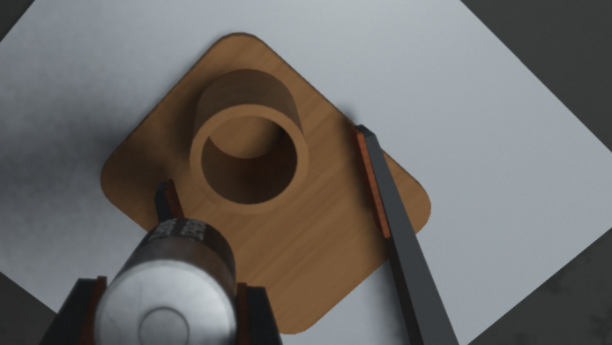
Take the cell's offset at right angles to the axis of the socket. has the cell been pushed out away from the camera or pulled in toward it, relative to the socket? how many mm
pushed out away from the camera, 19 mm

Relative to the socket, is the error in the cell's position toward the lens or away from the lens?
Away from the lens

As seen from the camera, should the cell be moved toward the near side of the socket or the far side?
near

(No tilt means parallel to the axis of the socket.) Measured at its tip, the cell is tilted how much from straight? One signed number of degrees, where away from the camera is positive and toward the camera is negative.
+19°

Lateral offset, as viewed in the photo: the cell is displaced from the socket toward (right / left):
Left

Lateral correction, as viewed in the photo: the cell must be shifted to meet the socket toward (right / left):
Right

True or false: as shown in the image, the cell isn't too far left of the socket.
False
